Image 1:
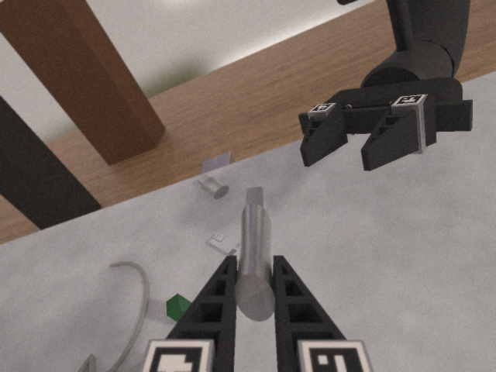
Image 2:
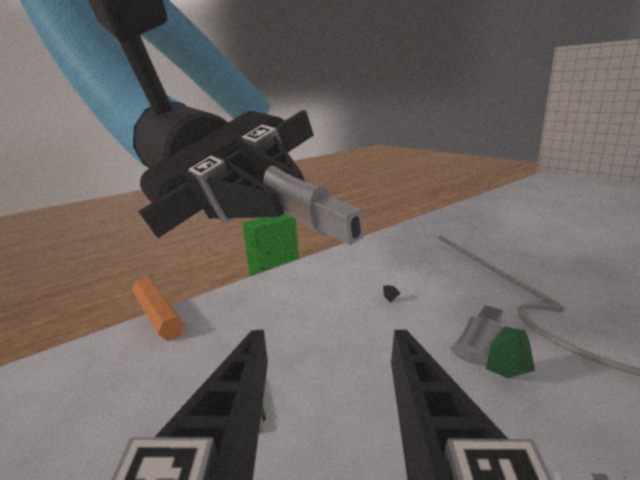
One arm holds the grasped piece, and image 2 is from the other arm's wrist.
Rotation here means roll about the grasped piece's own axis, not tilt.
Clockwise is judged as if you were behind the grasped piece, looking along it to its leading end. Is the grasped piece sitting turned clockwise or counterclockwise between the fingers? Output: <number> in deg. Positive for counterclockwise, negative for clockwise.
9.7
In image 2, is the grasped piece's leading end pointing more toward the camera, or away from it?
Toward
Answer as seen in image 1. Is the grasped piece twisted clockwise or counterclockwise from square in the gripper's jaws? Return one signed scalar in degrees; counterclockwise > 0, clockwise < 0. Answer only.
9.7
